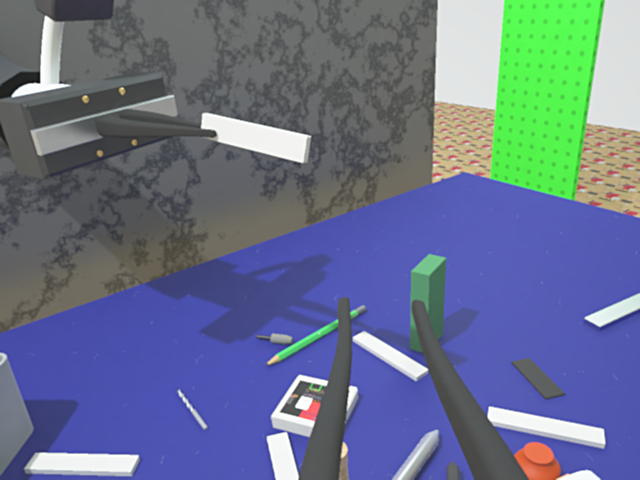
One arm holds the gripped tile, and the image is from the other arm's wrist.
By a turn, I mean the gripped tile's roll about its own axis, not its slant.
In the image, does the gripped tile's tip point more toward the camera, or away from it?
Toward

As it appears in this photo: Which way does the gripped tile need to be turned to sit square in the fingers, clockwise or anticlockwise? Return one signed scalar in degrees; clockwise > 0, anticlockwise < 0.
-14.9

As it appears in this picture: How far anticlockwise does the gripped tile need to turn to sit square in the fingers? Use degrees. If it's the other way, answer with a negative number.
+14.9

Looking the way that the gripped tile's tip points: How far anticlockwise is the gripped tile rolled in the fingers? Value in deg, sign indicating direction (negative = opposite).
+14.9

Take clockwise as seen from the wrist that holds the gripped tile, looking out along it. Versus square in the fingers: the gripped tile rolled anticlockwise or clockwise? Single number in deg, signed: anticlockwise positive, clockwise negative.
+14.9
